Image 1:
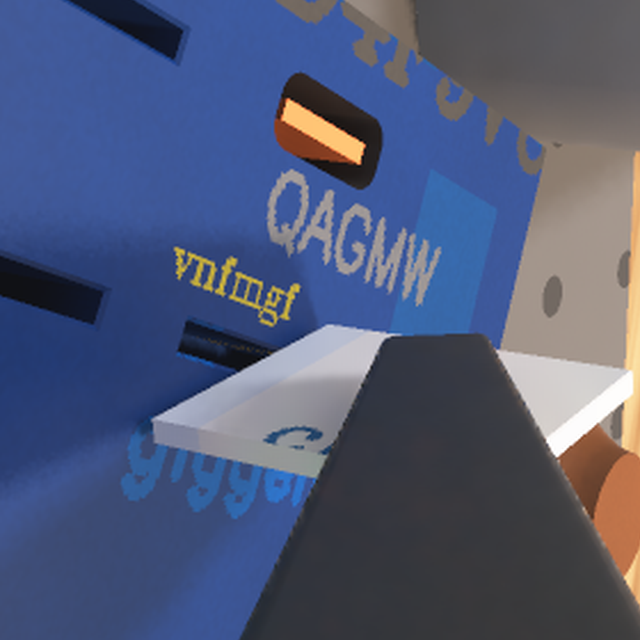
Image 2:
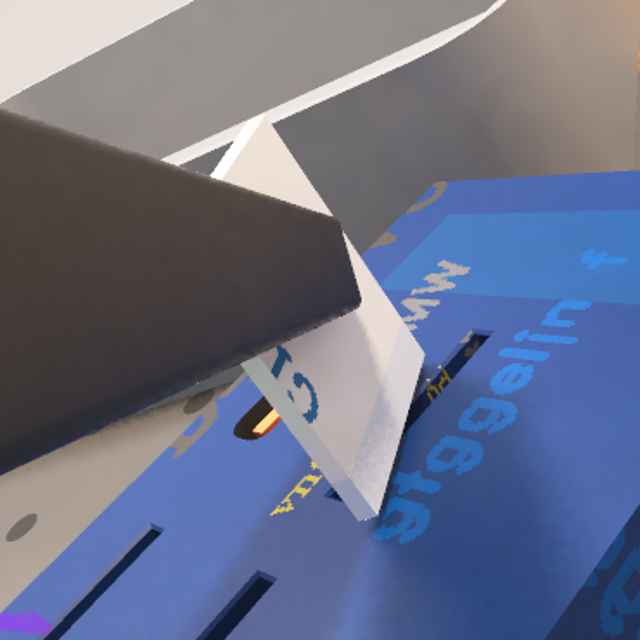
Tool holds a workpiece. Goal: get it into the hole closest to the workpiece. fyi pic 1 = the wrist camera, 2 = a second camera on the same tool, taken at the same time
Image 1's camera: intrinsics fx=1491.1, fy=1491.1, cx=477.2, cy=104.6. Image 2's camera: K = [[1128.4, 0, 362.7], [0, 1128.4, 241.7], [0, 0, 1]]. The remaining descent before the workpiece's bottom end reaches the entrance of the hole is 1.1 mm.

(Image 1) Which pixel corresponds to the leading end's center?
(246, 378)
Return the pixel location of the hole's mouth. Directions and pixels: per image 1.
(268, 363)
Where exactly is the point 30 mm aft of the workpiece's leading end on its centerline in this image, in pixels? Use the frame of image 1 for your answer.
(544, 433)
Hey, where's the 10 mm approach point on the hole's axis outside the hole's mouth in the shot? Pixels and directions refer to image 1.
(358, 382)
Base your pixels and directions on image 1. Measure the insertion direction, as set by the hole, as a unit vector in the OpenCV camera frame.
[-0.86, -0.08, 0.51]
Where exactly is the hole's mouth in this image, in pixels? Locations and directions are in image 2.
(412, 410)
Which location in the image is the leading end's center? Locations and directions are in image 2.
(395, 432)
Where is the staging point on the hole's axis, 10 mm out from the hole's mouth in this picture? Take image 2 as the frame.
(365, 336)
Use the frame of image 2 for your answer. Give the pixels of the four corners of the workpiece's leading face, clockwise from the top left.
(409, 361), (426, 355), (378, 517), (359, 522)
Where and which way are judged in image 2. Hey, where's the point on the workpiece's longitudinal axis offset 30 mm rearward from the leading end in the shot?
(227, 194)
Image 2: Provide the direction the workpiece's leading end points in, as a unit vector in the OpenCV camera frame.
[0.52, 0.78, 0.36]
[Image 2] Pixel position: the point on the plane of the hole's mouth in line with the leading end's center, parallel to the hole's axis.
(400, 439)
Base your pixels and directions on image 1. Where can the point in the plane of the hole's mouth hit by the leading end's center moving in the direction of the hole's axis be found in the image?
(236, 376)
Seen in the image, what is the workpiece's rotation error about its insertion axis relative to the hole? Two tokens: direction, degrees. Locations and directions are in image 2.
anticlockwise 31.0
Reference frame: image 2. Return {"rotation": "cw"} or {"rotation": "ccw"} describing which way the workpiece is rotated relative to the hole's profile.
{"rotation": "ccw"}
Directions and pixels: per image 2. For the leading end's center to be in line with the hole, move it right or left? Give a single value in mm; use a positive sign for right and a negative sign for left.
2.6
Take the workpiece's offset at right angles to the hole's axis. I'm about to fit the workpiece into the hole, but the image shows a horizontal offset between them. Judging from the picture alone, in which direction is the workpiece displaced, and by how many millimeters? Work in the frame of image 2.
Left, 2.6 mm.
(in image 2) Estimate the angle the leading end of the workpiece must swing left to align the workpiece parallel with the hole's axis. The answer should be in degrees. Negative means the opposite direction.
1.7
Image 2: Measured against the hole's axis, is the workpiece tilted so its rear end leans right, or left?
Left
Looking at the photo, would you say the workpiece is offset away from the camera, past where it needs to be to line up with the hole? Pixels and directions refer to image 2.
No
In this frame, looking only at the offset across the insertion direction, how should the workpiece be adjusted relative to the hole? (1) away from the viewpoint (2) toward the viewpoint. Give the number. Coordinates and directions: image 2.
1
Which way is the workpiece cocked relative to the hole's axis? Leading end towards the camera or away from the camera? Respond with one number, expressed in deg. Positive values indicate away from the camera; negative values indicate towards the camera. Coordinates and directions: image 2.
-0.9
